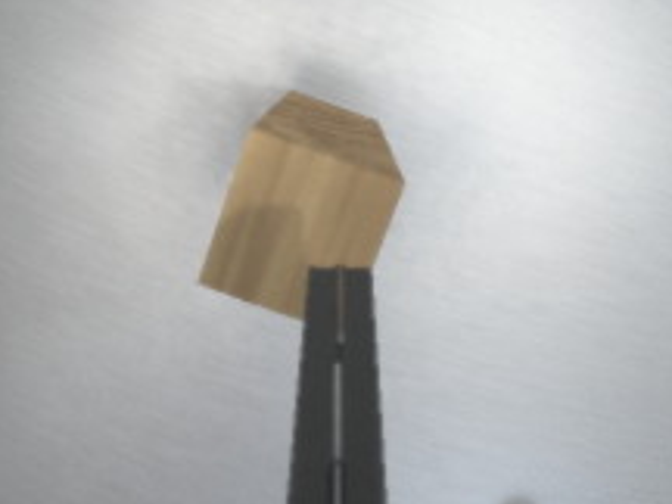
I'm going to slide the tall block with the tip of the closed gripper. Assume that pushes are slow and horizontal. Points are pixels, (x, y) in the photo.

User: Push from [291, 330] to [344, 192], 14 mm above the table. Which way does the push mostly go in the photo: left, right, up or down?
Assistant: up

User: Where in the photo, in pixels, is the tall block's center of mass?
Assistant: [310, 182]

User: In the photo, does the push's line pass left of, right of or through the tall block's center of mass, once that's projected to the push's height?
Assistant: Right of it

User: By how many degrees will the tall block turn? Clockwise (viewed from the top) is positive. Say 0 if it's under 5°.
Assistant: -33
